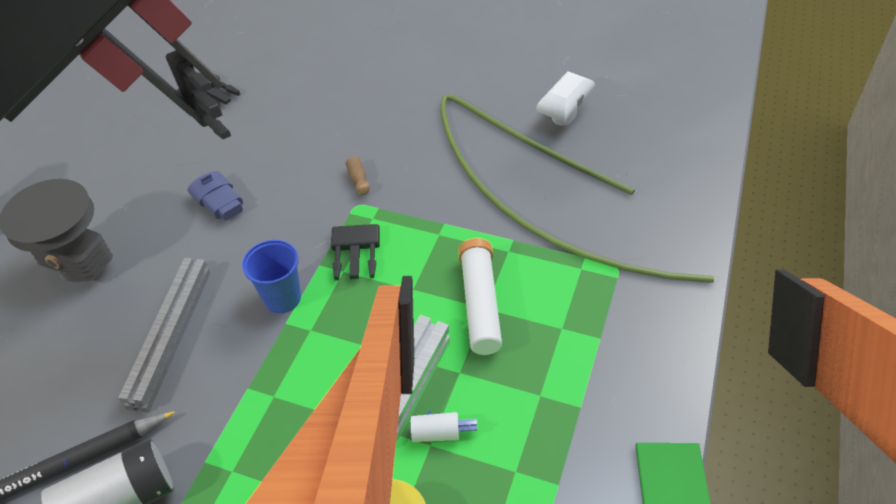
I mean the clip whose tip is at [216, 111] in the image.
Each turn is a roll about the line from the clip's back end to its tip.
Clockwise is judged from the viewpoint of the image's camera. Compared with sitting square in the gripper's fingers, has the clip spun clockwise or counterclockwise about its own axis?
Clockwise
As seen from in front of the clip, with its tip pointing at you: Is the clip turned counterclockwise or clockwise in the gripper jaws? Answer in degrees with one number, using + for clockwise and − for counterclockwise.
24
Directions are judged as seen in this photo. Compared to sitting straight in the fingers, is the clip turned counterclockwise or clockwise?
Clockwise
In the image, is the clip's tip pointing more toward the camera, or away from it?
Toward
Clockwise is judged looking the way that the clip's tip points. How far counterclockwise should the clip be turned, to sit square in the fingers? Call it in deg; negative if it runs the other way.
-24
